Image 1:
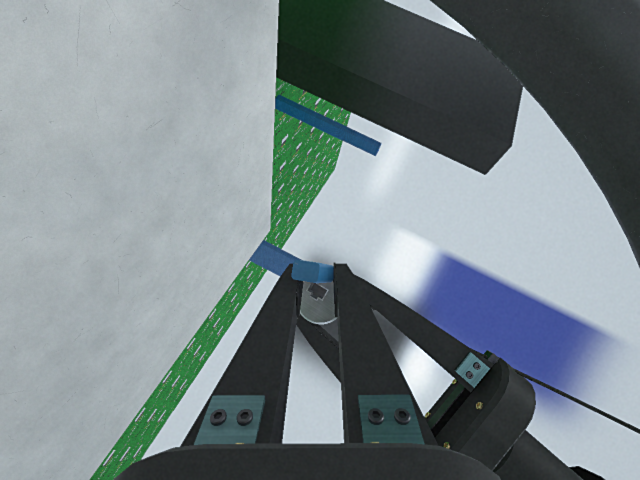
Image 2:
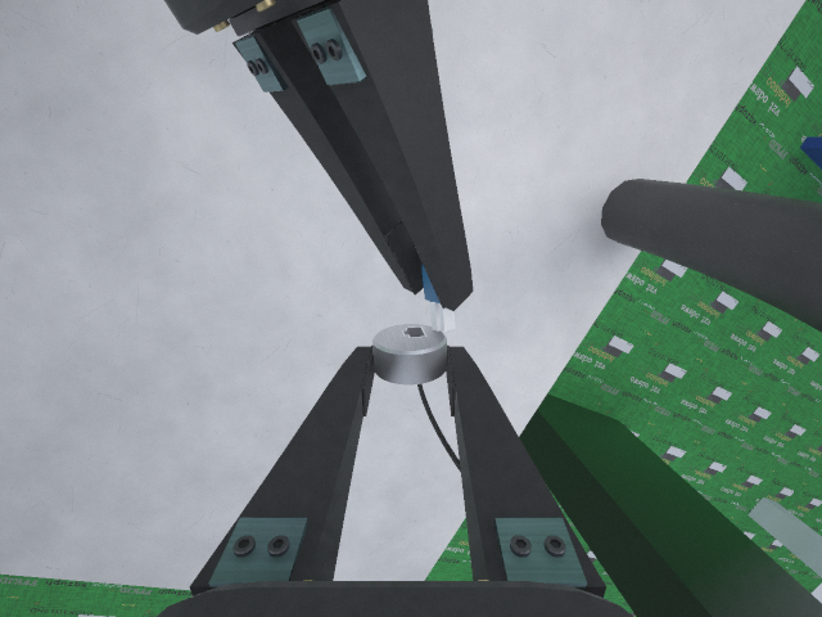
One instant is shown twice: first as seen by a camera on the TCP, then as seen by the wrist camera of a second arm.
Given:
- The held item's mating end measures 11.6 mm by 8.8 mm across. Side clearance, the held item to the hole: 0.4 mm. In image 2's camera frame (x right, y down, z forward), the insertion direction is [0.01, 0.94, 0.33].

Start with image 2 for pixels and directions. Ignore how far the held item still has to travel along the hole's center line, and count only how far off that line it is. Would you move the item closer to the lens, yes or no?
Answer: Yes
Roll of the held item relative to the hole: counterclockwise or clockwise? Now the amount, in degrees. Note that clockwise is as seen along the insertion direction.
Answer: 21.2° counterclockwise
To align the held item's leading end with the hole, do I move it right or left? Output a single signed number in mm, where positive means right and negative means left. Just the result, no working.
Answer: -14
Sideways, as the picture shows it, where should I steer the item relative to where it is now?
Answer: Further left
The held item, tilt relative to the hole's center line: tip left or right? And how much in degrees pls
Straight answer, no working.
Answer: 5.0° right
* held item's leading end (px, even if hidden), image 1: (327, 272)
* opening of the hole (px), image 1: (317, 290)
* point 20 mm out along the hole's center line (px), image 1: (313, 291)
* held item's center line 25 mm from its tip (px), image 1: (319, 272)
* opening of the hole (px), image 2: (415, 332)
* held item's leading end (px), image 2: (443, 328)
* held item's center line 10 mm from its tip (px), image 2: (441, 309)
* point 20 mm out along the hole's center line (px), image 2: (414, 294)
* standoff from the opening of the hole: 1 mm
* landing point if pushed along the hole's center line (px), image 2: (443, 329)
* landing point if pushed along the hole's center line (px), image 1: (327, 272)
